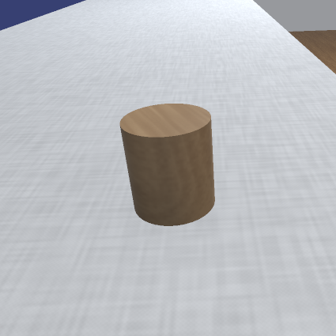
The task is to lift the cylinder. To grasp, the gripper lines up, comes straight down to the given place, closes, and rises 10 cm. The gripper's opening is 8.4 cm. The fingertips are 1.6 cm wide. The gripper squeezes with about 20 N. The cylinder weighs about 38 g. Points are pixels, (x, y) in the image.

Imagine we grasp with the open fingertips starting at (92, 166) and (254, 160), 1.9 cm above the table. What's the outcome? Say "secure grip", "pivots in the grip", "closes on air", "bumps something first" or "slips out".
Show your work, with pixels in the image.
Way in: clear.
The fingers overlap it by 2.8 cm from their tips.
Width at the pads: 4.1 cm
Once gripped, the pads press on it head-on.
Weight: about 38 g
Center of mass: (170, 162), 0.8 cm horizontally from the middle of where it's gripped
The pads can hold that.
Answer: secure grip
